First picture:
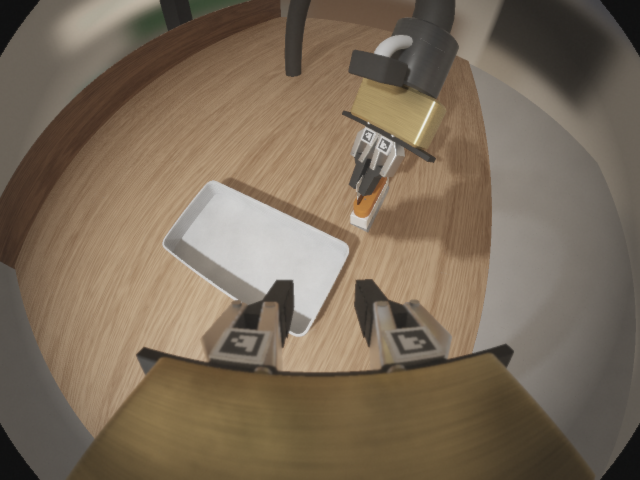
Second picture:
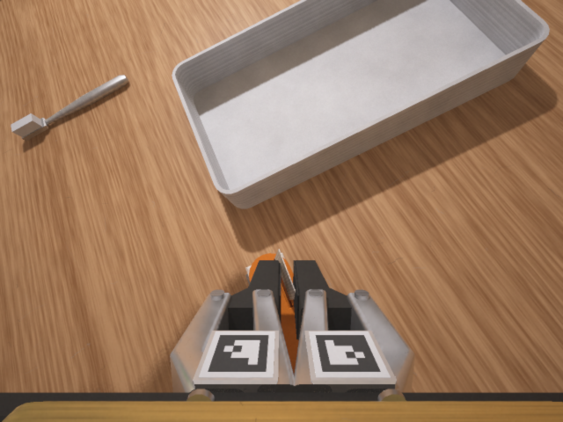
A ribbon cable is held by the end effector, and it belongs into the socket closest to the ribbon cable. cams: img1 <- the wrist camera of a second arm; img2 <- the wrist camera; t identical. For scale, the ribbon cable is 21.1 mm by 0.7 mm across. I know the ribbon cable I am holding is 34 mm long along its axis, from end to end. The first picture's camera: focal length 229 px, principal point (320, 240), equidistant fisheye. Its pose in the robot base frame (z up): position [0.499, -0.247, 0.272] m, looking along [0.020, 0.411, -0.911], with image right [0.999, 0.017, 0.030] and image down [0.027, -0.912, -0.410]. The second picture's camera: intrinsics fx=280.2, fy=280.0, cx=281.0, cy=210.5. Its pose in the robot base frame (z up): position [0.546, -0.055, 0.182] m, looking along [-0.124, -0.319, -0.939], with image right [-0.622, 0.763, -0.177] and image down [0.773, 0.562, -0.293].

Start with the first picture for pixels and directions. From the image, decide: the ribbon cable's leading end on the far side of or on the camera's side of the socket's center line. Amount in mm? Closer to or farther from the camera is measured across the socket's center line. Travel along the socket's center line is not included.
Camera's side, 2.7 mm
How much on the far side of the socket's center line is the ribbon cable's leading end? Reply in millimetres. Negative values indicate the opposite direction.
-2.7
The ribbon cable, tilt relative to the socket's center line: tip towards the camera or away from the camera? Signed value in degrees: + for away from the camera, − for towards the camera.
-6
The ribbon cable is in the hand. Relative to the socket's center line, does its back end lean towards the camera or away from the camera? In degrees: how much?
Away, 6 degrees
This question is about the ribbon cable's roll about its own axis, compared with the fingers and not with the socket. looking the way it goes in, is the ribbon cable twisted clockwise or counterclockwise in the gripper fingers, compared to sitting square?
counterclockwise
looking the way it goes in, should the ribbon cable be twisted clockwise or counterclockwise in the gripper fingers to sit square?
clockwise
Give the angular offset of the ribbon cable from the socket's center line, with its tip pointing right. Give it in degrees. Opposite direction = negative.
+1
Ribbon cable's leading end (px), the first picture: (360, 199)
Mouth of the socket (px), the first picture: (362, 198)
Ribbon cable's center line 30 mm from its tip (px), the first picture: (360, 181)
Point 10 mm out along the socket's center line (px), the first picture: (362, 193)
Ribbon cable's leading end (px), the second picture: (280, 280)
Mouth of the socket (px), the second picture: (282, 286)
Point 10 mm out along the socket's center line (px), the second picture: (282, 283)
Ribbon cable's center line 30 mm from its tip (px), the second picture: (287, 274)
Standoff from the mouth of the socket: 1.0 mm
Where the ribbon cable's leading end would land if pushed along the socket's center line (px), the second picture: (280, 280)
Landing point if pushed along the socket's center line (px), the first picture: (360, 200)
